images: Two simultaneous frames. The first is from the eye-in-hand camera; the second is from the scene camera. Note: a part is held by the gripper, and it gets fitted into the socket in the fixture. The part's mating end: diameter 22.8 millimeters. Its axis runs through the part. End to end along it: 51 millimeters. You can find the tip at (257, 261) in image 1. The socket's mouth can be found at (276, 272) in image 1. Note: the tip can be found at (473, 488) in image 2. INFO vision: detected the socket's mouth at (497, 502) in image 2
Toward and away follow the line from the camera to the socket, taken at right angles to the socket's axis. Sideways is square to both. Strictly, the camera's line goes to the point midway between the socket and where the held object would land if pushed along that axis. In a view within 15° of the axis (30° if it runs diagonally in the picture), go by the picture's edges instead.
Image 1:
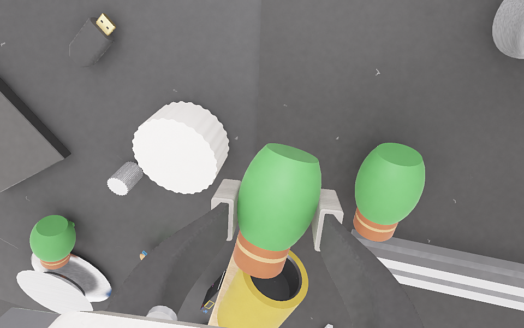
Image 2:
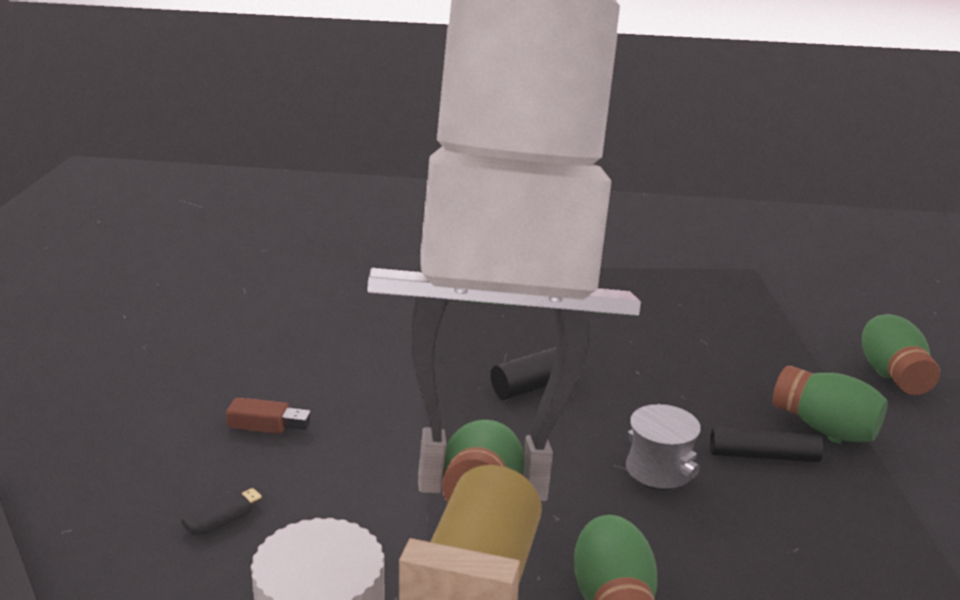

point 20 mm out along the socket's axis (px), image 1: (293, 247)
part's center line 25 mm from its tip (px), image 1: (273, 211)
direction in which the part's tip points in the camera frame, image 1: [-0.27, 0.92, 0.28]
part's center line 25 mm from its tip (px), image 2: (481, 468)
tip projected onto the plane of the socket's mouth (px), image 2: (470, 495)
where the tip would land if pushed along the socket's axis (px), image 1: (254, 265)

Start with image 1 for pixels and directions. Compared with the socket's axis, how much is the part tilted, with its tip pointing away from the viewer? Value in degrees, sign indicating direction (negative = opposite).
-17

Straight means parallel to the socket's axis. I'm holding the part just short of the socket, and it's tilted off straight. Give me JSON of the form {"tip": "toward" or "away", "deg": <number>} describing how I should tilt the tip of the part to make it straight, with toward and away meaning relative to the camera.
{"tip": "away", "deg": 17}

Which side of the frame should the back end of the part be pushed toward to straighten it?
Right

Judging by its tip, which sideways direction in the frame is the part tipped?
Right
